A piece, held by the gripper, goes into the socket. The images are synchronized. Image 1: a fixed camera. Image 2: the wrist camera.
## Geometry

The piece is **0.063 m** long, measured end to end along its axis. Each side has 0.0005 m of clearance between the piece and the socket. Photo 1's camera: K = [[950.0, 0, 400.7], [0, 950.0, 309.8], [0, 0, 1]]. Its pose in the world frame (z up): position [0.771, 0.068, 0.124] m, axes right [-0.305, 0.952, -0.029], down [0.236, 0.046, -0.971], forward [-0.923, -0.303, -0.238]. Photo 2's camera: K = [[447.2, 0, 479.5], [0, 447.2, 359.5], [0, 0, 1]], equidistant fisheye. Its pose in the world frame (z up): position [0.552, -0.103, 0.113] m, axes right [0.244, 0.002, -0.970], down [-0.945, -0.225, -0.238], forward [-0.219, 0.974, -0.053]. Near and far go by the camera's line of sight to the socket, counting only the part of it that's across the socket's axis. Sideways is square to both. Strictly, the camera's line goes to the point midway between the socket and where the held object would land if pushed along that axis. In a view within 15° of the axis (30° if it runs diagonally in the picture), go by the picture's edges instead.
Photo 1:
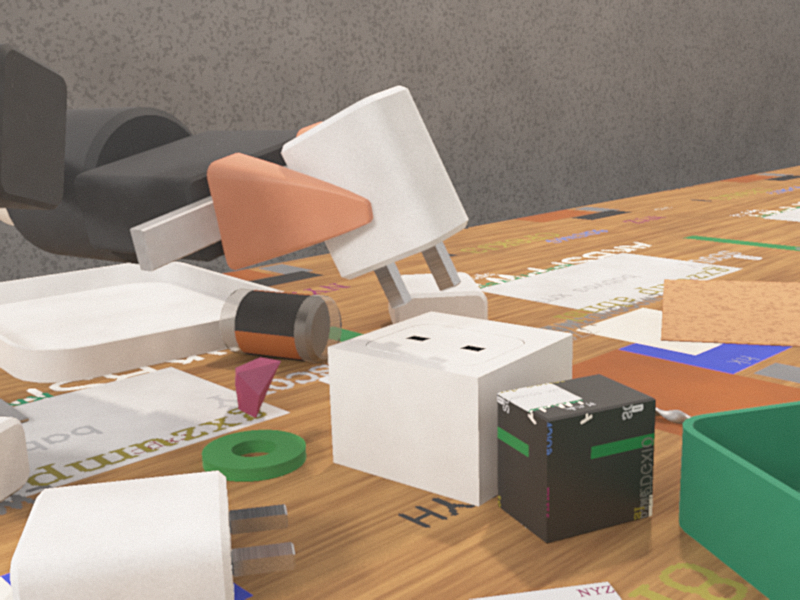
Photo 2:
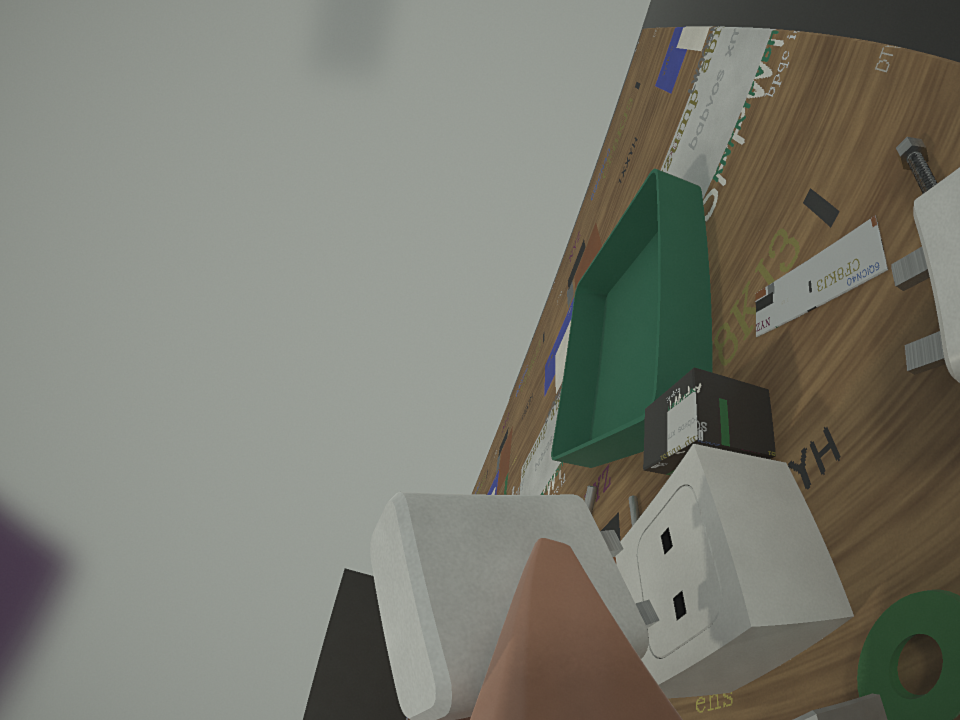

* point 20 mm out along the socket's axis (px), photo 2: (611, 566)
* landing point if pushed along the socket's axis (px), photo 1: (427, 343)
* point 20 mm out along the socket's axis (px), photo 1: (443, 282)
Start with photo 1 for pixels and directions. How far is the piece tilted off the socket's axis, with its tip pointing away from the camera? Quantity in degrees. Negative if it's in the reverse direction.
-5
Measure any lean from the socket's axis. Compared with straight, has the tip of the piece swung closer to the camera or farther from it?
closer
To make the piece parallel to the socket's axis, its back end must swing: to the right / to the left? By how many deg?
right, 24°
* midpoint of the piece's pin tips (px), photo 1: (426, 296)
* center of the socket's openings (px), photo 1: (445, 343)
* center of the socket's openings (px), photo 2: (673, 572)
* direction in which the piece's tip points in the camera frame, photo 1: [0.43, 0.89, 0.13]
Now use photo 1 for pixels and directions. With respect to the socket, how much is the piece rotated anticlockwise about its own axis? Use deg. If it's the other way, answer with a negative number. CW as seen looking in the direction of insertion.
0
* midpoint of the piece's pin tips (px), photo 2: (632, 577)
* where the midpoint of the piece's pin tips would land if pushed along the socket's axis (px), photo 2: (681, 580)
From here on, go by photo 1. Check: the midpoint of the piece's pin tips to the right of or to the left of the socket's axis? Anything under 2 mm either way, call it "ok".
left
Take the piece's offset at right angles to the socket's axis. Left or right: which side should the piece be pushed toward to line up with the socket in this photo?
right
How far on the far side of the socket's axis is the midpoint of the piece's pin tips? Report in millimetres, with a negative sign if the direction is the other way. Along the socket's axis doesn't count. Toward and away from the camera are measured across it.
0.4
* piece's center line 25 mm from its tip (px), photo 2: (558, 592)
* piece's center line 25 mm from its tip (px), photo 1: (392, 225)
